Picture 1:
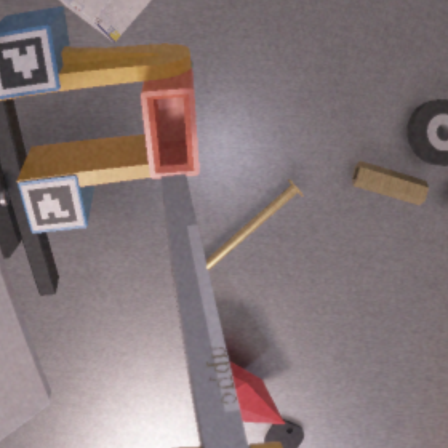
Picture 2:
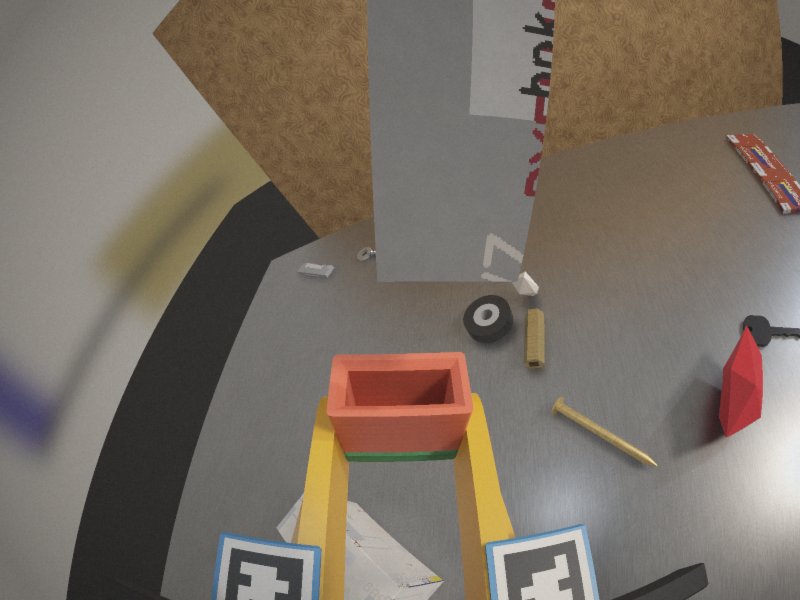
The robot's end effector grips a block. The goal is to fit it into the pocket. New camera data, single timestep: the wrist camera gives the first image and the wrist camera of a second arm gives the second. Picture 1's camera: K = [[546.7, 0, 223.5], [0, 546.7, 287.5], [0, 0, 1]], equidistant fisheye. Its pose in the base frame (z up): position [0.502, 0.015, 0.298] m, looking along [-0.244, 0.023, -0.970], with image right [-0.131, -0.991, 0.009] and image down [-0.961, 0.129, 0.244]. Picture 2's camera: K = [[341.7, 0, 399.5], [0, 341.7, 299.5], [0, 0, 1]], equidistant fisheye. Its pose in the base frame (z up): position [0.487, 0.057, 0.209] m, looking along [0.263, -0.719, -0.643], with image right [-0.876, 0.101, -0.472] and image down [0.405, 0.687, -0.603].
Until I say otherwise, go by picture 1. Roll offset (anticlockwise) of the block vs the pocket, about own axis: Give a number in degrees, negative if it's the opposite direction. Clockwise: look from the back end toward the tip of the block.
-1
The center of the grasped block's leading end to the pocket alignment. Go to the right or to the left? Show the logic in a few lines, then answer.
Tip at (175, 206), pocket at (171, 135)
Gap along the axis ≈ 22.7 mm
Pushed straight in, it lands at (176, 156)
Its miss has a component of 5.3 px to the right
Scale that way ≈ 4.1 px/mm
Offset = 5.3 / 4.1 = 1.3 mm
Answer: left
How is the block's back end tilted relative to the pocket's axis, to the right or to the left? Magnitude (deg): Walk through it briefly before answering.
Tip at (175, 206)
50 mm back along its center line: (211, 395)
If it were straight, that would be at (176, 397)
The difference has a component of 34.3 px to the right
At about 6.91 px/mm, that's 34.3 / 6.91 = 5.0 mm
Its back end leans asin(5.0 / 50) = 6° that way, so its tip points to the left
Answer: right, 6 deg
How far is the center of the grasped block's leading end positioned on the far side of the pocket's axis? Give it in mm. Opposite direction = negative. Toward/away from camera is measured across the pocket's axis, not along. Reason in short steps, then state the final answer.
Picture 1: tip at (175, 206), pocket at (171, 135)
Picture 2: tip at (446, 273), pocket at (399, 383)
Let g be the gap along the axis, d the offset away from picture 1's camera, and s the offset to the right in picture 1
s ≈ 1.3 mm
In picture 1 it looks 15.1 mm out along the axis: 0.43 g + 0.9 d - 0.01 s = 15.1
In picture 2 it looks 12.8 mm out along the axis: 0.53 g - 0.08 d + 0.84 s = 12.8
Solving: g = 23.0 mm, d = 5.8 mm
Answer: 5.8
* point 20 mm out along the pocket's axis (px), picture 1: (170, 175)
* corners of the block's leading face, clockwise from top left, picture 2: (385, 266), (501, 266), (509, 282), (384, 283)
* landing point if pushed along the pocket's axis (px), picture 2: (434, 378)
